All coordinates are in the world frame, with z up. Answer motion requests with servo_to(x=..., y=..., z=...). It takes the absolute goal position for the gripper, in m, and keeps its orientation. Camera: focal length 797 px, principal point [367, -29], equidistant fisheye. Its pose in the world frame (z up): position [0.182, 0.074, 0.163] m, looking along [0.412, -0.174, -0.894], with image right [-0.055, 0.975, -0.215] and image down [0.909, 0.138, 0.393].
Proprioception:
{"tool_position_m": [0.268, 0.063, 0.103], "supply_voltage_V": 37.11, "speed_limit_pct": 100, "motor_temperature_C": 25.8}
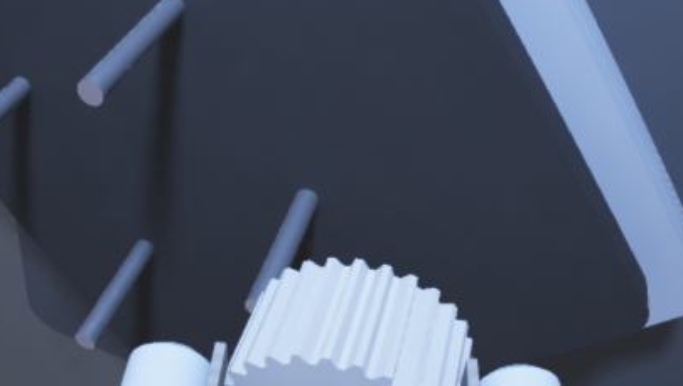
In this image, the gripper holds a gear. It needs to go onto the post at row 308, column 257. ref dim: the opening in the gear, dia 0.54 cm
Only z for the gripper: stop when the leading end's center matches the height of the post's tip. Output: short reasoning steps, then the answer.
Now at [0.268, 0.063, 0.103]
Move by [0.000, 0.000, -0.026]
x: 0.268 + 0.000 = 0.268
y: 0.063 + 0.000 = 0.063
z: 0.103 - 0.026 = 0.077
=> servo_to(x=0.268, y=0.063, z=0.077)
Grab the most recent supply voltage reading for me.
37.11 V
